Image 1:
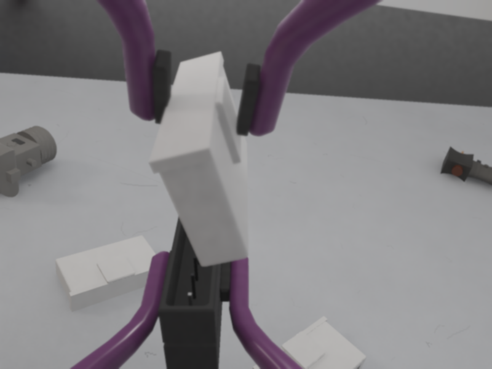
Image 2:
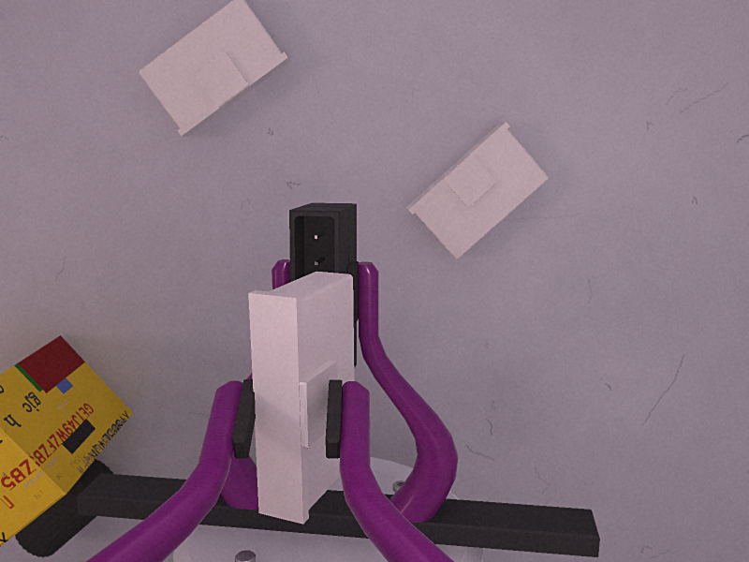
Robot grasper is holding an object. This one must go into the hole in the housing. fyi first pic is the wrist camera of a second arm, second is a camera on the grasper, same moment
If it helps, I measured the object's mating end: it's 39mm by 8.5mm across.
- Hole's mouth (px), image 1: [195, 243]
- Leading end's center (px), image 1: [227, 195]
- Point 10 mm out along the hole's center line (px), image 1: [193, 210]
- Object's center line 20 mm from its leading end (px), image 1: [196, 108]
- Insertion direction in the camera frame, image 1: [0.00, 0.85, 0.53]
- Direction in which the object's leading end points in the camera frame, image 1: [0.26, 0.79, 0.55]
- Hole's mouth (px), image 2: [315, 303]
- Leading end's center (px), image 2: [335, 368]
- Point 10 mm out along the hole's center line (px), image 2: [304, 314]
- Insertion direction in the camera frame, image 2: [0.14, -0.18, 0.97]
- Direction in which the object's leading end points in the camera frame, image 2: [0.39, -0.21, 0.90]
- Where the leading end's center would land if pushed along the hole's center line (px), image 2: [352, 341]
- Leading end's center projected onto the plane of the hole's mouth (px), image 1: [229, 267]
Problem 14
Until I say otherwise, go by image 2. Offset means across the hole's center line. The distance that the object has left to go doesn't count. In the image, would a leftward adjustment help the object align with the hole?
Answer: Yes
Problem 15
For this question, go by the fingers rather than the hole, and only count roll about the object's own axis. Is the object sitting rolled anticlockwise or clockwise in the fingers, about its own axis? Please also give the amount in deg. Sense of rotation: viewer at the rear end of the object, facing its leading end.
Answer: Anticlockwise, 0.9°
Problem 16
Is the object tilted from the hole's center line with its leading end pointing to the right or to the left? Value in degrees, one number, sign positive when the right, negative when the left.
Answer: 15.1
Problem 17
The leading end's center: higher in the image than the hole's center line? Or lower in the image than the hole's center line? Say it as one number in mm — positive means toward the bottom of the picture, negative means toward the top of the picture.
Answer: 8.5
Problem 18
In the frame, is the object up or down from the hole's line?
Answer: It's down from the line in the frame.
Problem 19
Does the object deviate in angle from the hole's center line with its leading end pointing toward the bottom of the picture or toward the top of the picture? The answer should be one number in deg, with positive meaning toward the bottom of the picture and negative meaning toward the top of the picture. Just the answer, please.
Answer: -2.4
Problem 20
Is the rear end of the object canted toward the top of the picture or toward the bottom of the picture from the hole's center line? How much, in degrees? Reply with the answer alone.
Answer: Down, 2.4°
